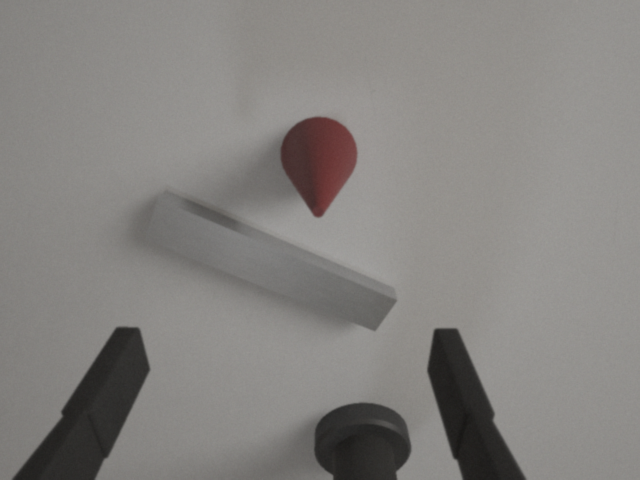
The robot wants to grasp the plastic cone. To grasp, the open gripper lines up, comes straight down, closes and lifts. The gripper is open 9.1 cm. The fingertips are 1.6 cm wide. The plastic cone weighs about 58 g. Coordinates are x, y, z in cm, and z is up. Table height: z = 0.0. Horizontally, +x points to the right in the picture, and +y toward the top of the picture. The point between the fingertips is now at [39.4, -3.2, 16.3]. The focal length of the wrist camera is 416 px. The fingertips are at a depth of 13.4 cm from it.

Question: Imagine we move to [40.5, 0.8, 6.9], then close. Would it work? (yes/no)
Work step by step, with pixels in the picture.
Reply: Open fingertips: [225, 146] and [416, 147]
Their height above the table: 6.9 cm
Way in: clear.
Between the pads: nothing. They close 1.0 cm to the side of it.
Answer: no

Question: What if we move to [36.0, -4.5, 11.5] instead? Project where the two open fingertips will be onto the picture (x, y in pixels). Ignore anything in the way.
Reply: [114, 294] and [322, 295]

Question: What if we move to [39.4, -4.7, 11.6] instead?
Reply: [192, 299] and [400, 300]

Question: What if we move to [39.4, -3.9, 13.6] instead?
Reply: [175, 312] and [411, 313]

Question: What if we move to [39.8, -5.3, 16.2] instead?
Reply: [169, 393] and [432, 394]

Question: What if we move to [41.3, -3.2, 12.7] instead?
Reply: [226, 285] and [455, 286]

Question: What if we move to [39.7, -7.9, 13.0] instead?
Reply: [199, 378] and [404, 379]
